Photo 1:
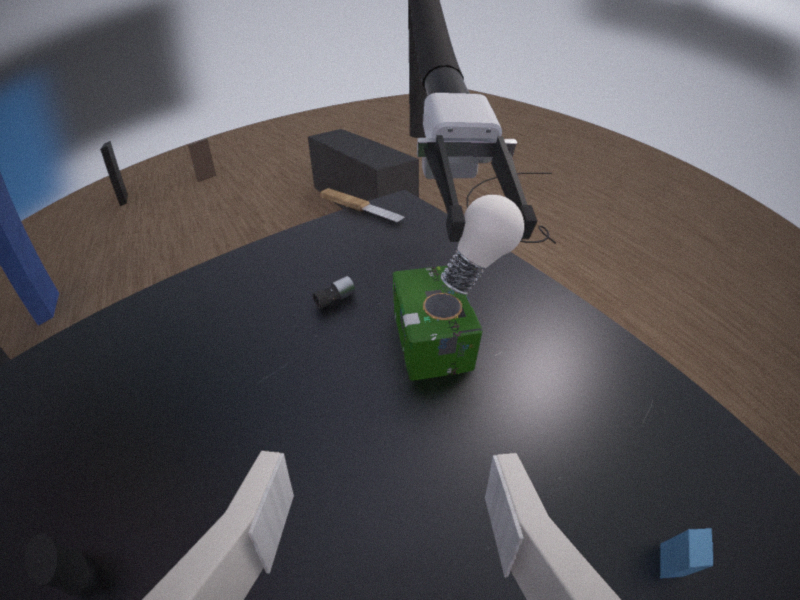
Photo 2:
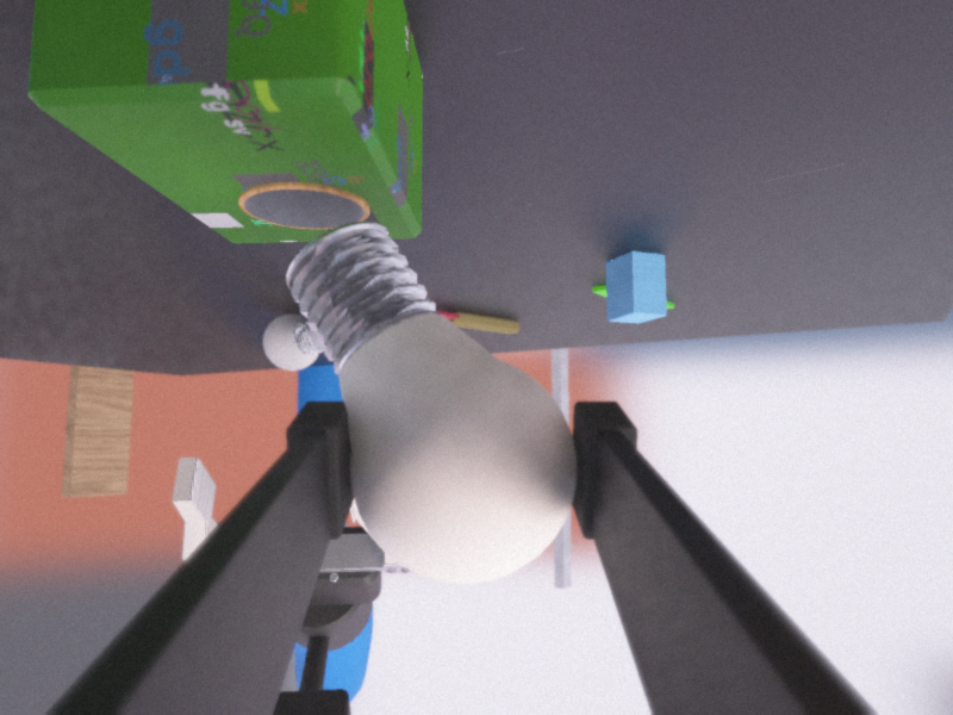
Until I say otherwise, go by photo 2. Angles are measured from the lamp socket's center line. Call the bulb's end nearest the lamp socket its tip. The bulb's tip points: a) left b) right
a
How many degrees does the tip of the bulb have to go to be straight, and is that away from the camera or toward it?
19°, toward the camera
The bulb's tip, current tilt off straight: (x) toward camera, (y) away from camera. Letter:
y
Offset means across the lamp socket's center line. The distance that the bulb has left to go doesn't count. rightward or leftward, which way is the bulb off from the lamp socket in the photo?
rightward
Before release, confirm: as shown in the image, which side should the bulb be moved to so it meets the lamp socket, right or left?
Left
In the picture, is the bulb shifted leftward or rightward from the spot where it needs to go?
It's shifted rightward.
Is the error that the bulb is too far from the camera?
No
